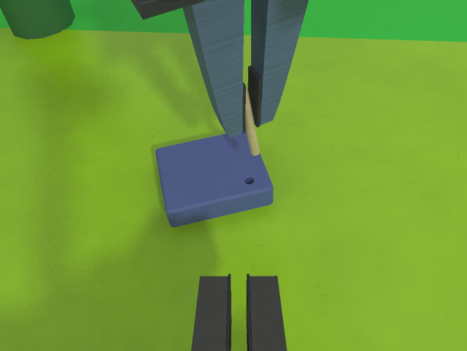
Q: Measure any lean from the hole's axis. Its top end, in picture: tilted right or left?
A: left
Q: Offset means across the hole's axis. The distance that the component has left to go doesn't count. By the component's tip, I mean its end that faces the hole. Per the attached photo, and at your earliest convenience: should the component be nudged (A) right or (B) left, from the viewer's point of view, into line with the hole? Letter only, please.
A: B
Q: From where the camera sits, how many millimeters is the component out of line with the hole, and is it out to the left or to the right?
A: 4 mm, to the right
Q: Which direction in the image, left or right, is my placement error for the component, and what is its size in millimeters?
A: Right, 4 mm
